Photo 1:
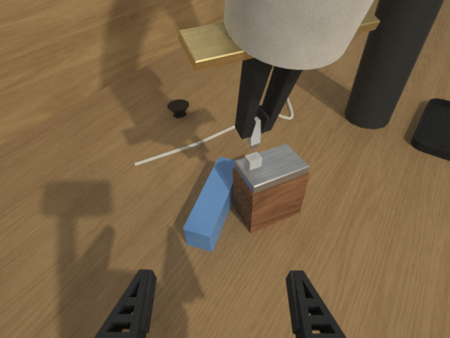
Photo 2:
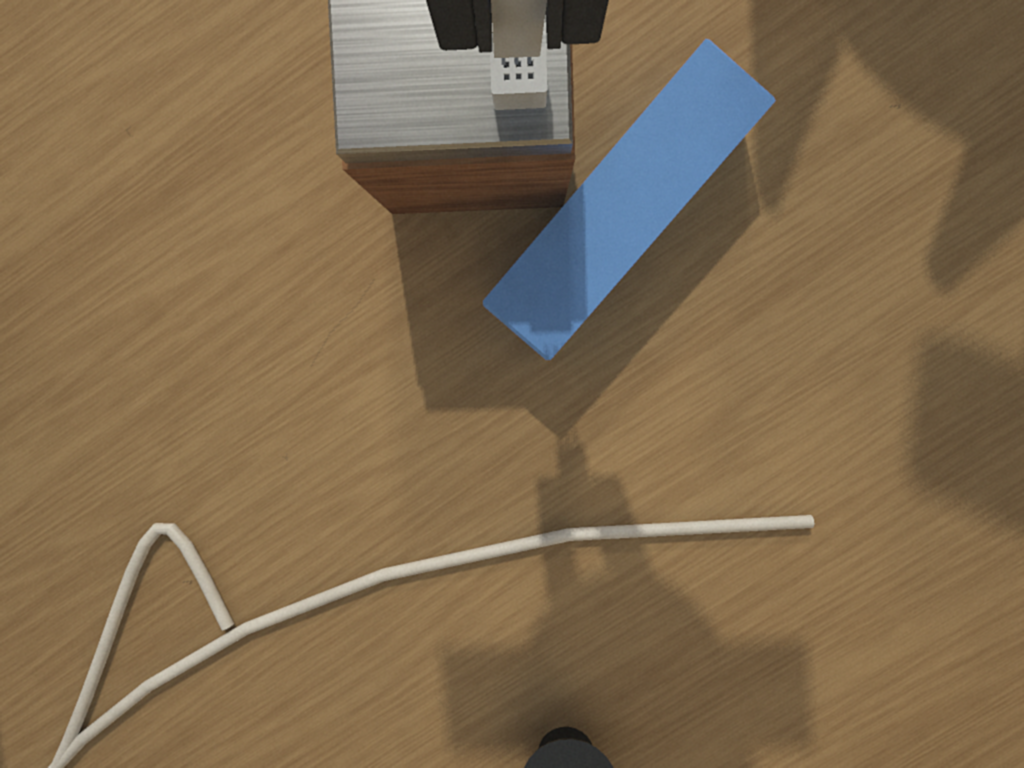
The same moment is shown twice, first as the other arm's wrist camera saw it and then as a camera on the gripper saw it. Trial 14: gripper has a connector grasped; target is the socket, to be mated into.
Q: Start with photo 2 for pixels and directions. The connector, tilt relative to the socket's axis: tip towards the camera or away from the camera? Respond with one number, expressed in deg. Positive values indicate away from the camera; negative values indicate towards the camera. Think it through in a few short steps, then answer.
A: If it were straight, the connector would be seen about 24° from end-on
It's seen about 22° from end-on
Its rear end leans 24 - 22 = 2° towards the camera, so its tip points away from the camera
Answer: 2
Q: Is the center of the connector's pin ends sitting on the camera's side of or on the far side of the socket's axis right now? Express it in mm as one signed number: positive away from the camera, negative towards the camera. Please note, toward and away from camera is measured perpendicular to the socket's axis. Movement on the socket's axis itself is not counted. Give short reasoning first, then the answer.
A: Photo 2: tip at [515, 55], socket at [518, 70]
Photo 1: tip at [253, 148], socket at [253, 157]
Let g be the gap along the axis, d the offset away from photo 2's camera, and s the offset to the right in photo 2
s ≈ -0.4 mm
In photo 2 it looks 2.6 mm out along the axis: 0.38 g + 0.92 d = 2.6
In photo 1 it looks 6.9 mm out along the axis: 0.75 g - 0.56 d - 0.35 s = 6.9
Solving: g = 8.5 mm, d = -0.7 mm
Answer: -0.7
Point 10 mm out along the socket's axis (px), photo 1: [254, 147]
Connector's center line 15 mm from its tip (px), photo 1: [254, 134]
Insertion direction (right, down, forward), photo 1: [0.03, 0.72, 0.69]
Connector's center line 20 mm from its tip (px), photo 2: [517, 4]
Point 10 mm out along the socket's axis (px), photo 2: [517, 48]
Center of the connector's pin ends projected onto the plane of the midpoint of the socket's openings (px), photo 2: [516, 73]
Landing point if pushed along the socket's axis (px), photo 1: [253, 156]
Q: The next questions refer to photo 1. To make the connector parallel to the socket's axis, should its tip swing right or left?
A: Left
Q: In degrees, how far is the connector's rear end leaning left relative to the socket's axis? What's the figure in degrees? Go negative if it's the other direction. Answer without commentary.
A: 2
